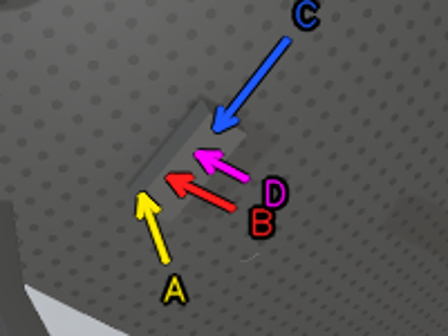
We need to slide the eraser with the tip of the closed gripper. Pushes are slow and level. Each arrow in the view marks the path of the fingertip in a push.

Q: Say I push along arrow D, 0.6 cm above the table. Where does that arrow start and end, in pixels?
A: From (245, 178) to (199, 154)

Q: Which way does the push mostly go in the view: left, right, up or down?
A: left

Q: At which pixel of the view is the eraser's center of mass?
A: (186, 163)

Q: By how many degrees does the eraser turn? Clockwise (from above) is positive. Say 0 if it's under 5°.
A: -29
